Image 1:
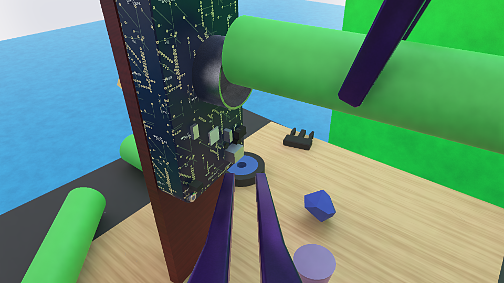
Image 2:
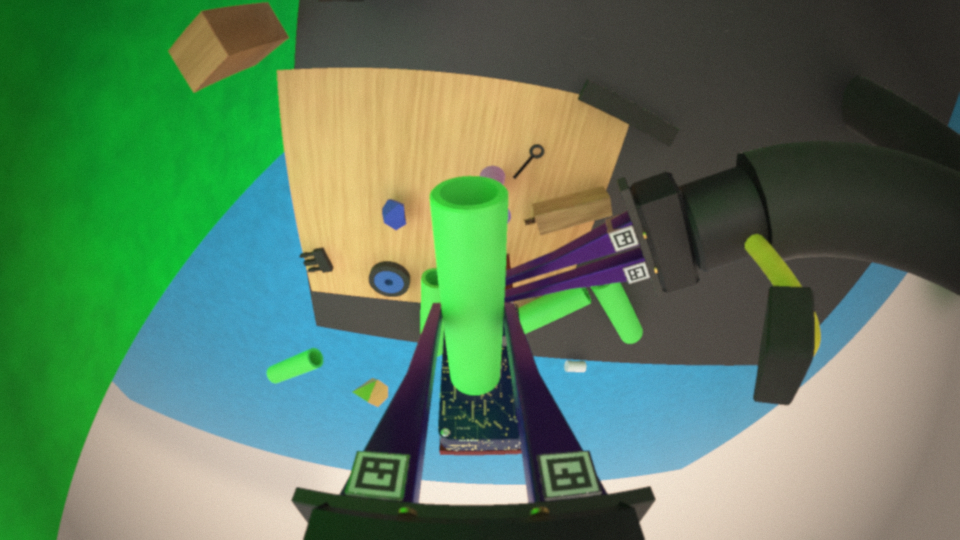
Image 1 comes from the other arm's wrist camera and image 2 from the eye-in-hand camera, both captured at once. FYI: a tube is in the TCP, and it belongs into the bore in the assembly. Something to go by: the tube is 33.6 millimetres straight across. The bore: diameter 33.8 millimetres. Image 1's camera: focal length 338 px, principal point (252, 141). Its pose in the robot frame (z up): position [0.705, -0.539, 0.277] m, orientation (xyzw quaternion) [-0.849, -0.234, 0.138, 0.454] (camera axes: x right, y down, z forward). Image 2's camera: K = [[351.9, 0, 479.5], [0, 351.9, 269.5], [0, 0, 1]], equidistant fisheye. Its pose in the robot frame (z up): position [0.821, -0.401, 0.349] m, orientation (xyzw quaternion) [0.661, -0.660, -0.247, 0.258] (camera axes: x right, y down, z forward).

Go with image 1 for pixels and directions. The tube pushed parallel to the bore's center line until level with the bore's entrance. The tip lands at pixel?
(239, 50)
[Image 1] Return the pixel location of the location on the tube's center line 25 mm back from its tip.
(286, 60)
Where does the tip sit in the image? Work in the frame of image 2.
(475, 374)
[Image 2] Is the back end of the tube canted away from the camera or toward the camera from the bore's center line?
Away
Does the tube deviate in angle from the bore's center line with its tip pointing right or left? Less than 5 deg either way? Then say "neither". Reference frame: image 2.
neither
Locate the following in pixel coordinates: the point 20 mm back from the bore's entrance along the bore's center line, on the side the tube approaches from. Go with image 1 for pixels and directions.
(273, 82)
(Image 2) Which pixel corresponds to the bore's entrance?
(476, 359)
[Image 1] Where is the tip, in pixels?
(241, 50)
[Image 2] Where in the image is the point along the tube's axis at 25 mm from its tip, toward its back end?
(474, 352)
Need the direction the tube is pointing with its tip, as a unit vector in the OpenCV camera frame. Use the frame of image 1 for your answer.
[-0.86, -0.29, 0.42]
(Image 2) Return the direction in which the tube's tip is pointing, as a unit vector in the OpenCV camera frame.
[0.01, 0.77, 0.64]
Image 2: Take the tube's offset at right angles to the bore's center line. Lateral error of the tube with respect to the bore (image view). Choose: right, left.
Left
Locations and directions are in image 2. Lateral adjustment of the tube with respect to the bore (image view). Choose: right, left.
Right
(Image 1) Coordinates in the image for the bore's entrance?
(239, 75)
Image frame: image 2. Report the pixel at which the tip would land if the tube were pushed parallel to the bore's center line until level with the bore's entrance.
(475, 374)
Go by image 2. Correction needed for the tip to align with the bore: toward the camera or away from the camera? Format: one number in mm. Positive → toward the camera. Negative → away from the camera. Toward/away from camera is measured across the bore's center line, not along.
-13
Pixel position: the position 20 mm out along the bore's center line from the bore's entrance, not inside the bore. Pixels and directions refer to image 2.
(476, 342)
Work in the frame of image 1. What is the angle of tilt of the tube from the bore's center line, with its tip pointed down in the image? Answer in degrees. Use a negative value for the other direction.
-1.3
